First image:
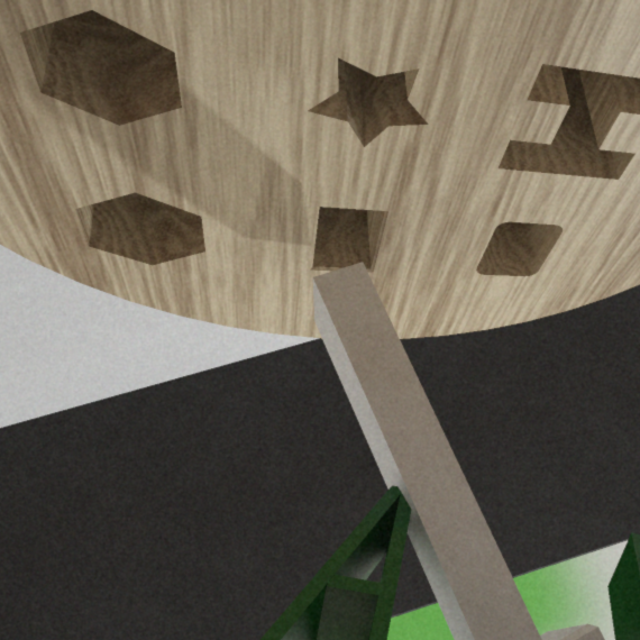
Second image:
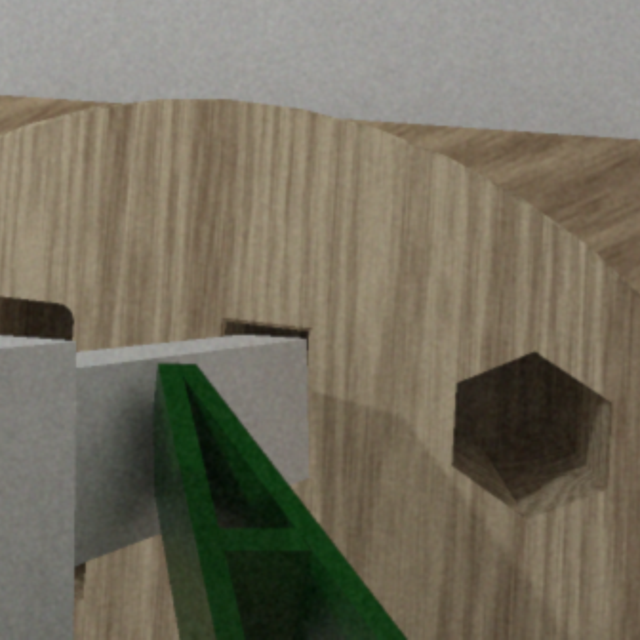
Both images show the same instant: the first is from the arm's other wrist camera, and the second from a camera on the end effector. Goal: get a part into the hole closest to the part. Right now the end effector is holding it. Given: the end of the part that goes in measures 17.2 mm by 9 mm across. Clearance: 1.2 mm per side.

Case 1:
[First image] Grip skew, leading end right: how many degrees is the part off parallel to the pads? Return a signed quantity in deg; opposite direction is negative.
-36

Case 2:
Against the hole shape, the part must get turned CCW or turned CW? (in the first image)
CW

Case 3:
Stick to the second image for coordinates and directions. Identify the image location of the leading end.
(274, 404)

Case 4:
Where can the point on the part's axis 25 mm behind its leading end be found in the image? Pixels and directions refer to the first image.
(392, 413)

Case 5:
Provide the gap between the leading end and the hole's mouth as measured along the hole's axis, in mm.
10.5

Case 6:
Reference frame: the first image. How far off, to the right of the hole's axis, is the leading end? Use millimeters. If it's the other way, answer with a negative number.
-2.1

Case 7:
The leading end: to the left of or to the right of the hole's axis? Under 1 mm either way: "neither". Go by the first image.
Left

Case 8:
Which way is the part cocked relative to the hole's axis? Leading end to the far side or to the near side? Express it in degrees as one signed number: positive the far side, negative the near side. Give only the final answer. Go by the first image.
-3

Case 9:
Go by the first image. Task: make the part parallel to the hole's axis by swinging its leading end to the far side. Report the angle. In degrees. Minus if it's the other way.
+3

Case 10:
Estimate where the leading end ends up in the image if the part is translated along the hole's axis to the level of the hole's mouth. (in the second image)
(277, 392)

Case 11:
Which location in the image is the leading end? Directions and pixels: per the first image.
(337, 292)

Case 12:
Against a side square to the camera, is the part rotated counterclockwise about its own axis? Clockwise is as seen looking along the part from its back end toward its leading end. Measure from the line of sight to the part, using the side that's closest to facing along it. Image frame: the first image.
No

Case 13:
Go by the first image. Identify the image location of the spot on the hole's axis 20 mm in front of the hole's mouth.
(352, 336)

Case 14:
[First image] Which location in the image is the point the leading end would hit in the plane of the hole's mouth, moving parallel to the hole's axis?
(335, 244)

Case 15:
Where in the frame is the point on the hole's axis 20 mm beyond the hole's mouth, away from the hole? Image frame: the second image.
(253, 423)

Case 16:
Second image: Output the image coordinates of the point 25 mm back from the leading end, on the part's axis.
(189, 424)

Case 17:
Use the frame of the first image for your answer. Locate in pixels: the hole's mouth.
(347, 242)

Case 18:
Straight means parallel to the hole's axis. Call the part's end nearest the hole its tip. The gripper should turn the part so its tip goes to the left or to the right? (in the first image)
So the tip goes to the right.

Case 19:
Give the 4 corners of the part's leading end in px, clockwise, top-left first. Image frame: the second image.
(241, 334), (306, 339), (309, 477), (242, 468)

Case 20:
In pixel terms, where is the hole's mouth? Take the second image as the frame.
(262, 398)
